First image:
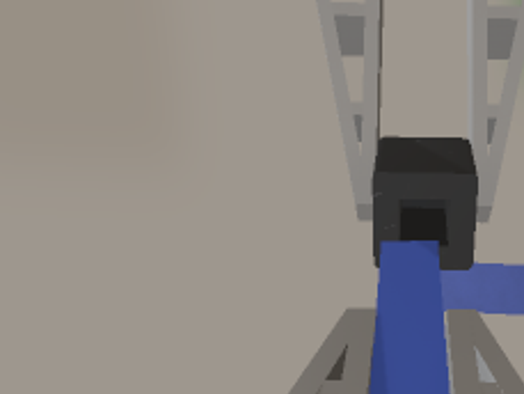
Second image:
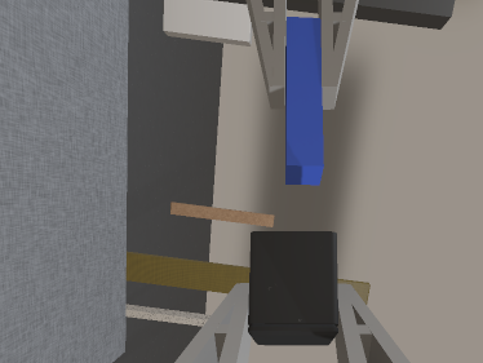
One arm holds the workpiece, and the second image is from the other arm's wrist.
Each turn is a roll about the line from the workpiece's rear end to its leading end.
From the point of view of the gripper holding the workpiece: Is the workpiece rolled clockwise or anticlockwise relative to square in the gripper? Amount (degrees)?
2.9 degrees anticlockwise
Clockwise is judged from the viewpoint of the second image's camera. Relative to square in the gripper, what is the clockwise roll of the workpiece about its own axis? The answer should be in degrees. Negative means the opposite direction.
2.9
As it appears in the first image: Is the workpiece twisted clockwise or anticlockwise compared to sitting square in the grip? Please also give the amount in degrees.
2.9 degrees anticlockwise
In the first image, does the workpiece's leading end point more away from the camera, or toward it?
Away
